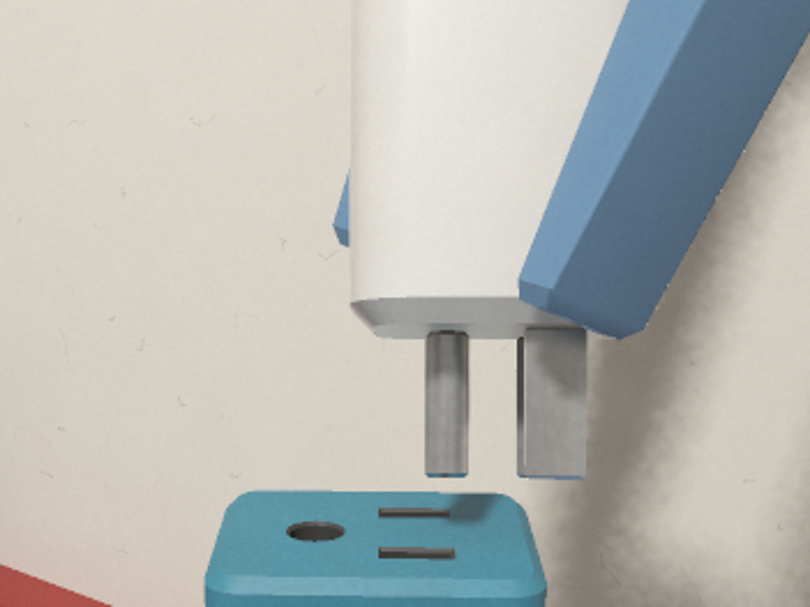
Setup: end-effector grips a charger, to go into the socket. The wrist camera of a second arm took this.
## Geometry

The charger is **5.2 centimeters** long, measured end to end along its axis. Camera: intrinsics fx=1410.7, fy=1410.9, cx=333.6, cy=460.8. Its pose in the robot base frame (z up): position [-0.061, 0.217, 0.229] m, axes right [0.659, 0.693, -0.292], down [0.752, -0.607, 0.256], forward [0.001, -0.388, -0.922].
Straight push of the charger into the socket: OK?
Not yet. Swing the charger's back end 17.2° nearer to the camera, pivoting on its leading end. Roll it 2.1° anticlockwise, as seen from its back end. Move the charger 14.3 mm to the left and 1.2 mm further from the camera. Then slide it straight in.
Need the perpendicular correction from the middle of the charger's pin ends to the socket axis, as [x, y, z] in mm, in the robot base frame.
[-9.8, -10.2, 2.0]
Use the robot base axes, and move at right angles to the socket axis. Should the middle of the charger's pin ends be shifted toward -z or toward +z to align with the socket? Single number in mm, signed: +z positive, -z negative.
2.0
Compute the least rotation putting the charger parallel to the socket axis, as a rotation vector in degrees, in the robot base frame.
[11, 12, -5]
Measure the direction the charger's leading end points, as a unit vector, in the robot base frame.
[0.75, -0.61, 0.25]
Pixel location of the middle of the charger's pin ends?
[501, 478]
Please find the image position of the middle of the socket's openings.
[368, 531]
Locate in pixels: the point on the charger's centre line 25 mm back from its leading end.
[502, 245]
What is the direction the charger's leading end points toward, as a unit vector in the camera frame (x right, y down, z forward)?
[0.00, 1.00, 0.00]
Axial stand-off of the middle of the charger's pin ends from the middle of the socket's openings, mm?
7.0 mm
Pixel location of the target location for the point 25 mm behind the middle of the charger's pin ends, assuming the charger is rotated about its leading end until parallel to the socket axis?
[510, 245]
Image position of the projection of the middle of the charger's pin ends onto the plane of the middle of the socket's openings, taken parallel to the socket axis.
[499, 538]
